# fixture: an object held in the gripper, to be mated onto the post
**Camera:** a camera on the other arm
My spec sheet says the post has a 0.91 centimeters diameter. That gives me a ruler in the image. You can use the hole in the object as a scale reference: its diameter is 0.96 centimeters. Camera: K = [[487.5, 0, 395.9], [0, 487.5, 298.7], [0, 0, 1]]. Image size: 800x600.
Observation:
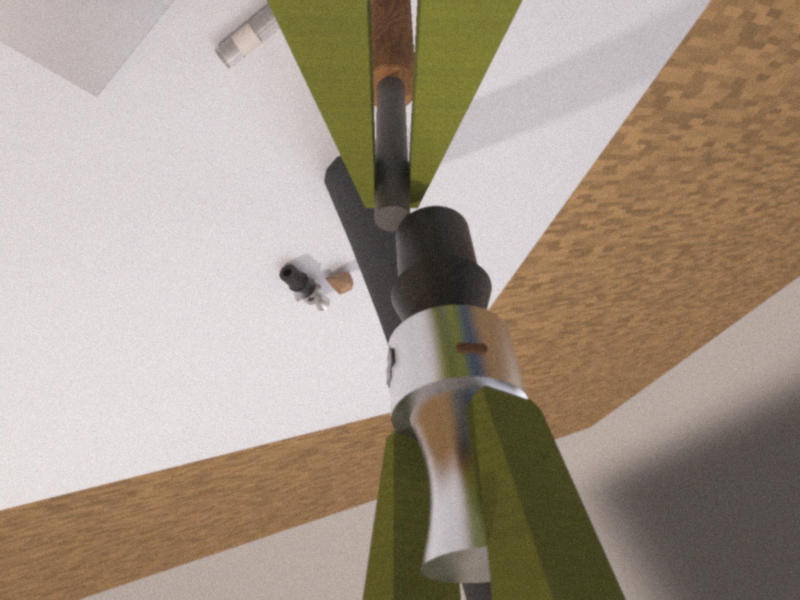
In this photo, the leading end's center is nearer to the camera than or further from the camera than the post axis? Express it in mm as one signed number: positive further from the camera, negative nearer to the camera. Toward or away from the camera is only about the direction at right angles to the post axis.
5
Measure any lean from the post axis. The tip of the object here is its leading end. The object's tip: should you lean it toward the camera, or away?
toward
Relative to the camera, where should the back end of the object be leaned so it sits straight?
Away from the camera
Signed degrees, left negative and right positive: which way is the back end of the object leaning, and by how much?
+2°
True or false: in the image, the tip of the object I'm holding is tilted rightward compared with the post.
False
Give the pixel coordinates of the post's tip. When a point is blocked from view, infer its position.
[392, 219]
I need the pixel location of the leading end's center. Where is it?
[432, 235]
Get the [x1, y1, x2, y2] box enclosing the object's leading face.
[395, 204, 469, 262]
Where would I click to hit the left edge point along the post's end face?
[374, 219]
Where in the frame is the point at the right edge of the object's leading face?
[469, 232]
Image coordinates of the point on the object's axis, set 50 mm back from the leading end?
[458, 405]
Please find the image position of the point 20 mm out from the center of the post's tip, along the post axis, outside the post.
[393, 283]
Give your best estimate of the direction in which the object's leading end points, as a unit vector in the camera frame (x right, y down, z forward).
[-0.04, -0.72, 0.69]
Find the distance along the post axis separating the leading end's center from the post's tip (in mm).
2 mm
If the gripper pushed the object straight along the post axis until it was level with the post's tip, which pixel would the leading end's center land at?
[432, 230]
